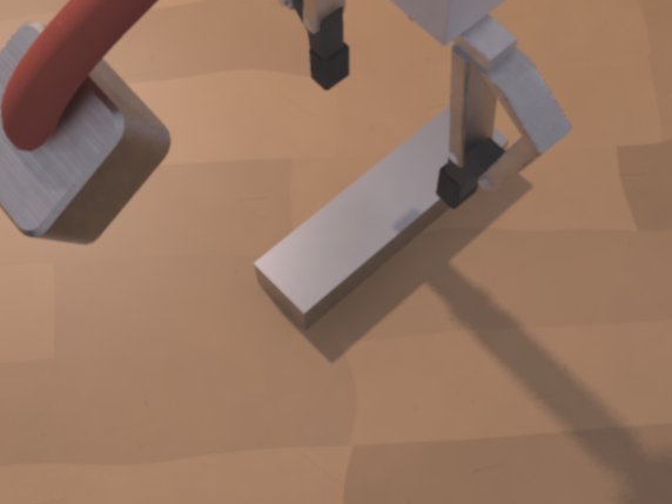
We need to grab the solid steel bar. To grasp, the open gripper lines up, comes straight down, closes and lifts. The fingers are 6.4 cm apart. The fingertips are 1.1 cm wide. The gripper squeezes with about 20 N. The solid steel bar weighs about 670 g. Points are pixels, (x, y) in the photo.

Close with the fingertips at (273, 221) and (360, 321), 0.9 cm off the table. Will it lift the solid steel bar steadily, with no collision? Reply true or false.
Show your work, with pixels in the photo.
Way in: clear.
The fingers overlap it by 1.1 cm from their tips.
Width at the pads: 3.3 cm
Once gripped, the pads press on it about 5° from head-on.
Weight: about 670 g
Center of mass: (385, 210), 4.4 cm horizontally from the middle of where it's gripped
That's more twist than the pads can resist.
Answer: false
